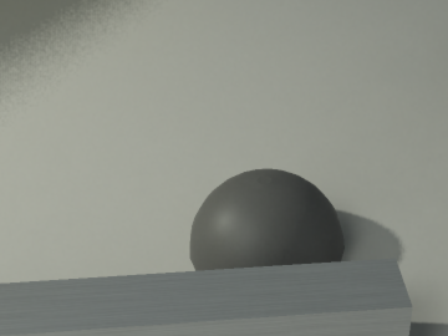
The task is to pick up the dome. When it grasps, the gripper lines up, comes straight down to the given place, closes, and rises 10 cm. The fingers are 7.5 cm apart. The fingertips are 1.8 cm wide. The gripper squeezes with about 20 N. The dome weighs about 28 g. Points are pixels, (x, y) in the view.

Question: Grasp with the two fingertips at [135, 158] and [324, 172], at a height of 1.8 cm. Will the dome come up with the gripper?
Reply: No.
